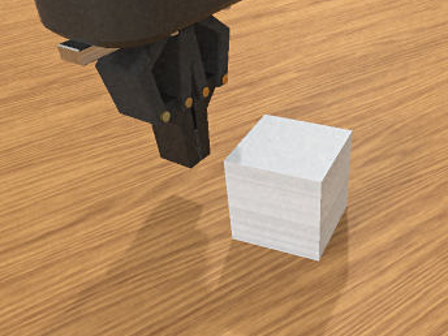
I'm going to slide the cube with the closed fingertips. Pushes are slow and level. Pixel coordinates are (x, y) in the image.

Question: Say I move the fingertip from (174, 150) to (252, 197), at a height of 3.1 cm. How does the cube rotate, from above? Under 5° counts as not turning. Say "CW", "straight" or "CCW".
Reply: CCW

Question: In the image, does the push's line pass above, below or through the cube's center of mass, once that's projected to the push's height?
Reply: Below it

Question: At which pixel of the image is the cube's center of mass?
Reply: (291, 185)

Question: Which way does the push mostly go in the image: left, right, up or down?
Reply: right
